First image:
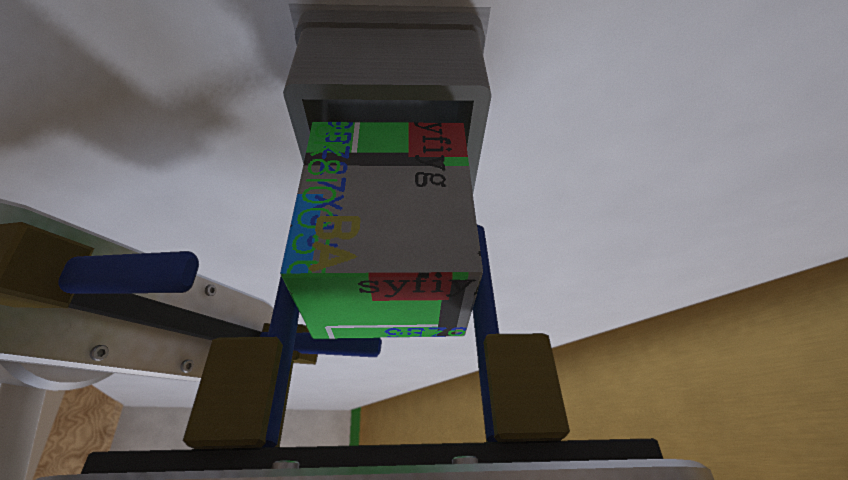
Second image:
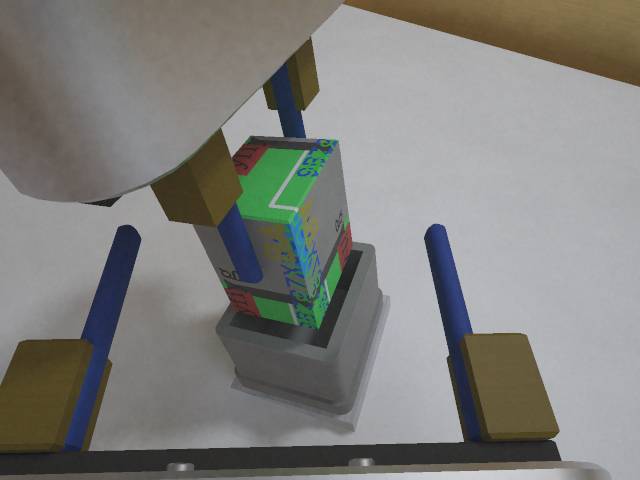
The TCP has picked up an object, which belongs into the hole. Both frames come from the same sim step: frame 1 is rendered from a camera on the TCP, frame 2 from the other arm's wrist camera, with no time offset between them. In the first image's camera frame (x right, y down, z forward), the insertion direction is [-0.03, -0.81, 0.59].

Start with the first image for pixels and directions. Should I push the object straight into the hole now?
Yes. It's lined up and straight, so guide it straight in.

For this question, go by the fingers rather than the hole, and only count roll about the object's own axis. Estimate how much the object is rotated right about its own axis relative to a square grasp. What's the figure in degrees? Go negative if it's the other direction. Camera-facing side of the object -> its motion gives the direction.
0
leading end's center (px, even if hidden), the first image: (390, 165)
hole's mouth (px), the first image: (391, 153)
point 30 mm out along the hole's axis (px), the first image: (389, 215)
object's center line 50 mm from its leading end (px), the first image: (387, 284)
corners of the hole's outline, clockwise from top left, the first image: (301, 99), (474, 100), (459, 195), (326, 195)
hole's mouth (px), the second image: (299, 286)
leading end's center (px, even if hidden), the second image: (297, 277)
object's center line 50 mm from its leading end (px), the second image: (272, 190)
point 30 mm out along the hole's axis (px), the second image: (286, 240)
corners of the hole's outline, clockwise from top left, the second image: (279, 238), (363, 251), (326, 348), (228, 325)
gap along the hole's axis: 6.1 mm
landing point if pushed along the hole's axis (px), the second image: (299, 286)
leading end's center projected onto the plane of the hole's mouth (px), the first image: (391, 153)
